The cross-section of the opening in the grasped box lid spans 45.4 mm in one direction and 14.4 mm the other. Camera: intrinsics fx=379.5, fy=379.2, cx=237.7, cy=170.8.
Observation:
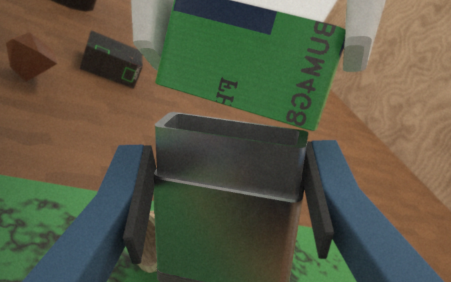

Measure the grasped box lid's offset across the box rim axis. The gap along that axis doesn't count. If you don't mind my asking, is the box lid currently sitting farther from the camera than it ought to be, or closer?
farther
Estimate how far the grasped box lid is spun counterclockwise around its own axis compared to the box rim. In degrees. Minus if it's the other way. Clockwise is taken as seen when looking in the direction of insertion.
-5
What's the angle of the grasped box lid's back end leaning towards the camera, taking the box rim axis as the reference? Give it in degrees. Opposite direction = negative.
-16
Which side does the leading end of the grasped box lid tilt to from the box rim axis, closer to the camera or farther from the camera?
closer
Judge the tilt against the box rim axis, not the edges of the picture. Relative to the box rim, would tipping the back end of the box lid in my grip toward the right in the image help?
No
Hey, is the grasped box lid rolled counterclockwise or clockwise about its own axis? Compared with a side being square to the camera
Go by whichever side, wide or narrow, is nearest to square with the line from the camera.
clockwise
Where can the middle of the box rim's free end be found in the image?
x=232, y=128
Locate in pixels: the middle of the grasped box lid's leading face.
x=236, y=106
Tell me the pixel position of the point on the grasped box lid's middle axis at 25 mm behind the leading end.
x=260, y=21
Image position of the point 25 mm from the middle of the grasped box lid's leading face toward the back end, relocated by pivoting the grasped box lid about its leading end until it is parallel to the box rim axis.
x=241, y=17
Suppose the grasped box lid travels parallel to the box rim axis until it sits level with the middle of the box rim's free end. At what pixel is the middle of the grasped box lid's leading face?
x=235, y=124
